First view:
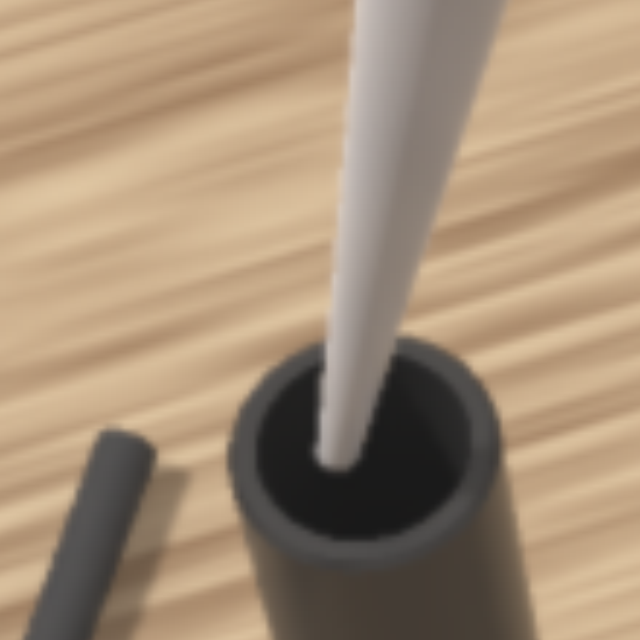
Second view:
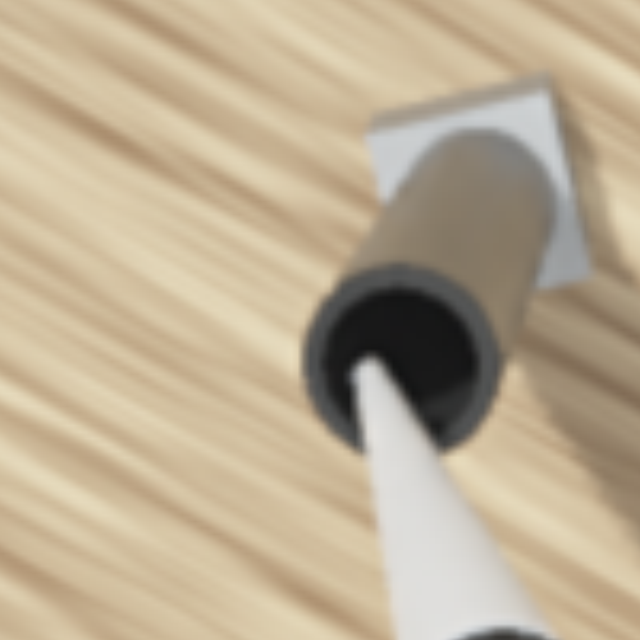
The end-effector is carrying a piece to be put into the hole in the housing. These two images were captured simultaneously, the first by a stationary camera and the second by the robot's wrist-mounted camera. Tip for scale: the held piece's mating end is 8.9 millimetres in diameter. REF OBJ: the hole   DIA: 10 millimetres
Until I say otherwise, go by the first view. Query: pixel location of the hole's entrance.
(363, 445)

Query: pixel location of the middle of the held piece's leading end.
(337, 453)

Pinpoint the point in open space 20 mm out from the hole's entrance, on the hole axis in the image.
(310, 207)

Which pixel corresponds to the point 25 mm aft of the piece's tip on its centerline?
(408, 109)

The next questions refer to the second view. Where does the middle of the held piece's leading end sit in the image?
(369, 375)

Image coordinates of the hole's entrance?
(400, 366)

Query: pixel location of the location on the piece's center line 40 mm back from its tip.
(460, 609)

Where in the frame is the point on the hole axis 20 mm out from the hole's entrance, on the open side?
(368, 430)

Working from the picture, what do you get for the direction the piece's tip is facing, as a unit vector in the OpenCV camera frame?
[-0.19, -0.46, 0.87]

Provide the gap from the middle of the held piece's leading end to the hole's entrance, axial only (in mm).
2.0 mm

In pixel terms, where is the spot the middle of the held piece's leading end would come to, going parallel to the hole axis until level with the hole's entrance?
(372, 369)

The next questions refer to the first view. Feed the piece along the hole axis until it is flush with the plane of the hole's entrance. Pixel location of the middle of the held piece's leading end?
(342, 475)

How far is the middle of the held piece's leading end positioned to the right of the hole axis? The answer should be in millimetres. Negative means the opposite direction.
-1.2

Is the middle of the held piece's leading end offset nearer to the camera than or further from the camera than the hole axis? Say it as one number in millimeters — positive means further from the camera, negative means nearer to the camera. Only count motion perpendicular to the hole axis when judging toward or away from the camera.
-1.3

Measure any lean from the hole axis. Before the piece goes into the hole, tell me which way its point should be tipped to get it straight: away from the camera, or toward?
Away

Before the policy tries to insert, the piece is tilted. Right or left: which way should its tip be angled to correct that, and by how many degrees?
Right, 14 degrees

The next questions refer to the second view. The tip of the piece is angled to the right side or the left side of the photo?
It is angled to the left side.

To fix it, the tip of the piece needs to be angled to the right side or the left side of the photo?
It needs to be angled to the right side.
